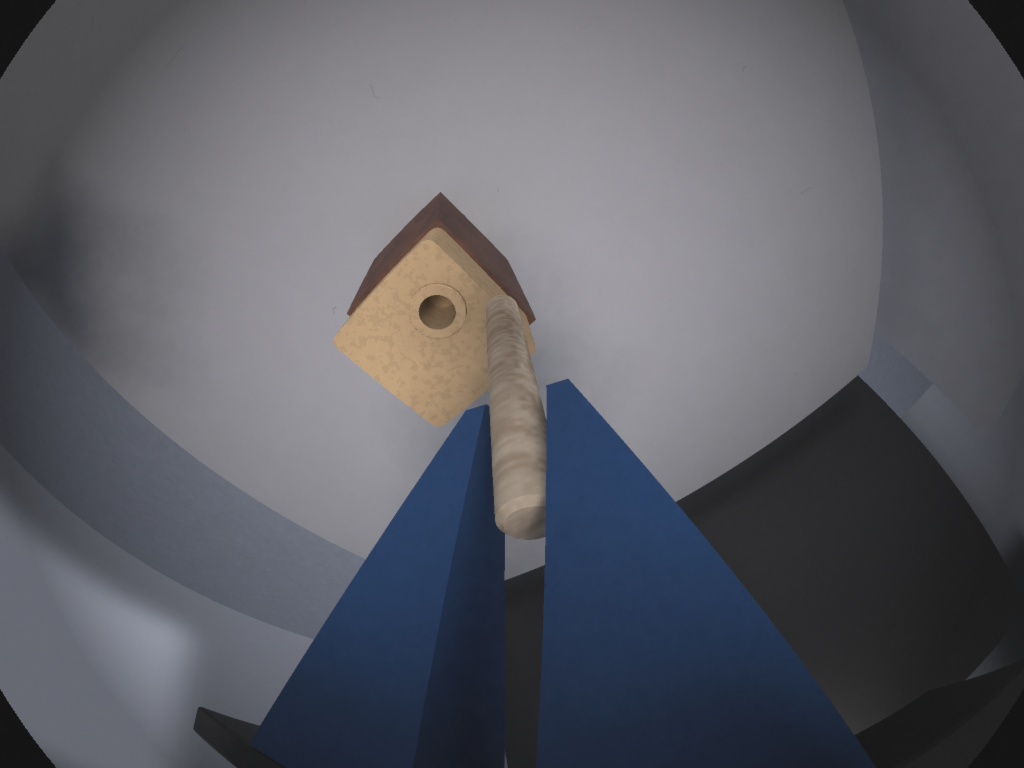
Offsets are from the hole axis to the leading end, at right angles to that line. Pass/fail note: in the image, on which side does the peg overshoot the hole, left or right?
Right
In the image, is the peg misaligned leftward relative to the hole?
No
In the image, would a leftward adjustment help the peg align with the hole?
Yes
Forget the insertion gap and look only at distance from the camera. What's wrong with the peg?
Too close to the camera.
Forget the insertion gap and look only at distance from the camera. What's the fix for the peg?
Move it away from the camera.
